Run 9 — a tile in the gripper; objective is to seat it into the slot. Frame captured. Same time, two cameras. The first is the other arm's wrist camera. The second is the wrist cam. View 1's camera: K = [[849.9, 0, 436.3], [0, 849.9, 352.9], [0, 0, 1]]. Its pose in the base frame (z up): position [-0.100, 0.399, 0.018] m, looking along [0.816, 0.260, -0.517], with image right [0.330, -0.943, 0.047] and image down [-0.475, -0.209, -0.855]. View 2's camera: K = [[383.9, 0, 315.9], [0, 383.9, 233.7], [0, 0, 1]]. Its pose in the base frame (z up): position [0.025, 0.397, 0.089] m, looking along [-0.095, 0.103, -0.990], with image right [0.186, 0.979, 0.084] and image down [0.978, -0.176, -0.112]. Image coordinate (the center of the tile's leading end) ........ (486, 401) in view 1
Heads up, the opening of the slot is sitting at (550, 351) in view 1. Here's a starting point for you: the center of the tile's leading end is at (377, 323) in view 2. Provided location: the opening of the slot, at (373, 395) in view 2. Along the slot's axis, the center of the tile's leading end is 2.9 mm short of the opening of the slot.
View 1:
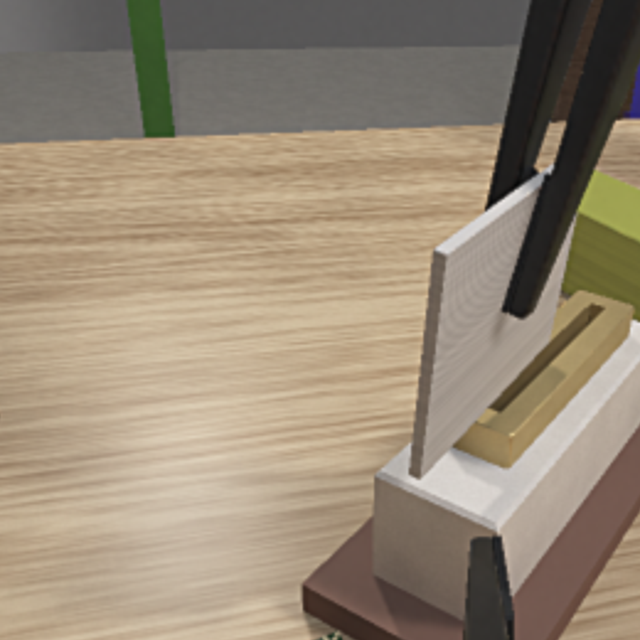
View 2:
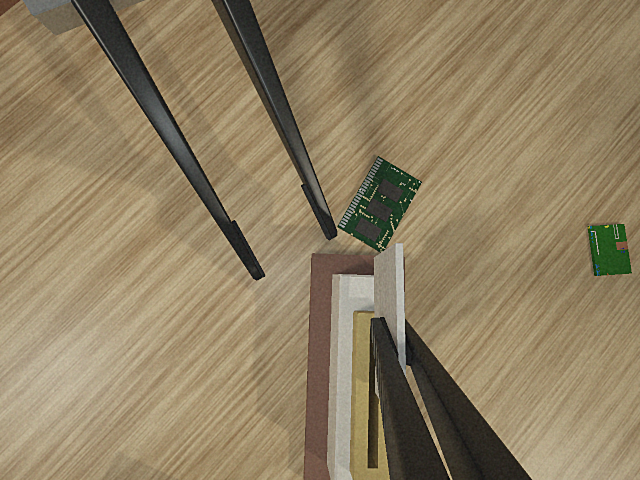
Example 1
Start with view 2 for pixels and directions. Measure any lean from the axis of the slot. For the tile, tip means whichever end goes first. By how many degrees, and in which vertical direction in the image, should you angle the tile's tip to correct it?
3° up

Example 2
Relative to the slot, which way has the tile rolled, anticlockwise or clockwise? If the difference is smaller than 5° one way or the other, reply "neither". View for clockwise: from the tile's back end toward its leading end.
neither

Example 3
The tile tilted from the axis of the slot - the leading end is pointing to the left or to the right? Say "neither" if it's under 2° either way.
right

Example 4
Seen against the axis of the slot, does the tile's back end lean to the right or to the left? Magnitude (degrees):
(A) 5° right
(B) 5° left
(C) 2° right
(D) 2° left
B

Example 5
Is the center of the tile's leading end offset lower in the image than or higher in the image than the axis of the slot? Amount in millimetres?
33 mm higher
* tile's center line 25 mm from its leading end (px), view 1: (502, 307)
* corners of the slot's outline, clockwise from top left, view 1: (481, 405), (590, 303), (606, 307), (500, 412)
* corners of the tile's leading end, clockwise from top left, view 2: (373, 257), (379, 257), (381, 392), (375, 392)
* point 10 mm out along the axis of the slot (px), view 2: (379, 403)
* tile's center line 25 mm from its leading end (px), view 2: (387, 327)
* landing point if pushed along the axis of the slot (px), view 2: (375, 322)
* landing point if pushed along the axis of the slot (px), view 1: (485, 412)

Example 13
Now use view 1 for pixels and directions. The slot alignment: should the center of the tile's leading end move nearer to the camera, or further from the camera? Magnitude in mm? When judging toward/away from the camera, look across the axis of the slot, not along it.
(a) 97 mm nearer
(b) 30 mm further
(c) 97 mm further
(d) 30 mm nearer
b

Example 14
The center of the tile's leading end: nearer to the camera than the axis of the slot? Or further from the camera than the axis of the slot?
nearer

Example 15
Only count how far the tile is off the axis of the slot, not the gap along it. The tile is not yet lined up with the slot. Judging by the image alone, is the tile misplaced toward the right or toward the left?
Toward the left

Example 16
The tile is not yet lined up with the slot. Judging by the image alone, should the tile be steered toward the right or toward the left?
Toward the right
